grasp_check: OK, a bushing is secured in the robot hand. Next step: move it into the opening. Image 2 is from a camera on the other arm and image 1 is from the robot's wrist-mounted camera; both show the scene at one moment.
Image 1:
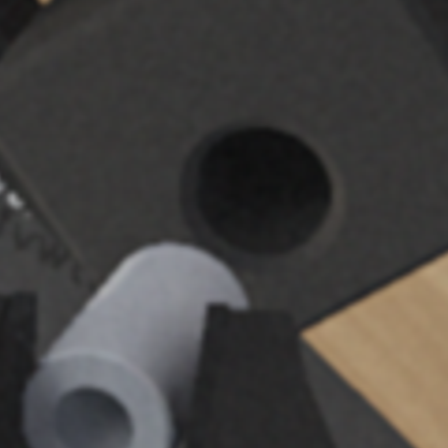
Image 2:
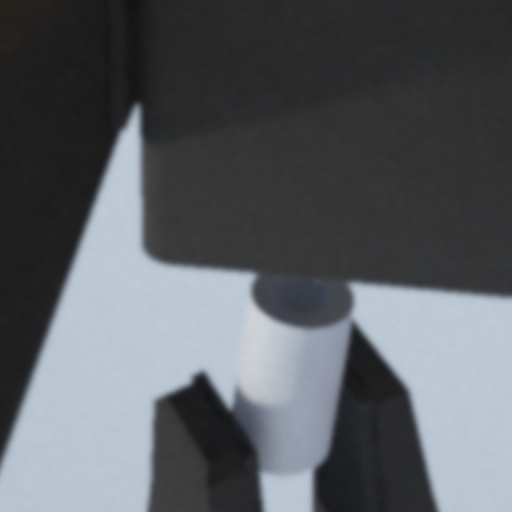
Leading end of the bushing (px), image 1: (178, 313)
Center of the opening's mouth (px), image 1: (261, 197)
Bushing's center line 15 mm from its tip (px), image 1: (108, 406)
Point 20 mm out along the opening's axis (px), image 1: (220, 304)
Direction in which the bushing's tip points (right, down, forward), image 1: [0.32, -0.33, 0.89]
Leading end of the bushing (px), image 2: (302, 294)
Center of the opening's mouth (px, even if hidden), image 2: (350, 157)
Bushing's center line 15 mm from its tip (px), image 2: (282, 418)
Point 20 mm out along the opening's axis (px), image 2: (344, 325)
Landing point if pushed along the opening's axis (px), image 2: (306, 153)
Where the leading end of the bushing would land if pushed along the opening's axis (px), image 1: (216, 223)

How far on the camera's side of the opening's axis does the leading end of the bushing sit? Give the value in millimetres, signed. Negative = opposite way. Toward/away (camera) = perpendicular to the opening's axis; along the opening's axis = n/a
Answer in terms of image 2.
-0.6

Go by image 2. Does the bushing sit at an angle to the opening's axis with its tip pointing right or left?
Right

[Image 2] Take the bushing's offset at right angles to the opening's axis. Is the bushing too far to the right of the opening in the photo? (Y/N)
N

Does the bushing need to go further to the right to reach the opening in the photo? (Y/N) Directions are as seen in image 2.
Y

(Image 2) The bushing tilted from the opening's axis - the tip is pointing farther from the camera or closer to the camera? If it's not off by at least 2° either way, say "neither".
Farther

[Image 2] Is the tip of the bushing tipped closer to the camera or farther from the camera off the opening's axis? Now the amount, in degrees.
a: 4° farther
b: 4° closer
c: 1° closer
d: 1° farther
a

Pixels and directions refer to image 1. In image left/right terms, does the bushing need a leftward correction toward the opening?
No

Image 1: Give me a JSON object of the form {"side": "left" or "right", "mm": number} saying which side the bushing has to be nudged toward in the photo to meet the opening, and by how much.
{"side": "right", "mm": 2.4}

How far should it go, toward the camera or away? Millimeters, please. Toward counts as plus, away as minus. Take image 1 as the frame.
+3.4 mm

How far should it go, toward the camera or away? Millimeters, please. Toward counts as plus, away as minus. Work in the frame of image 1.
+3.4 mm
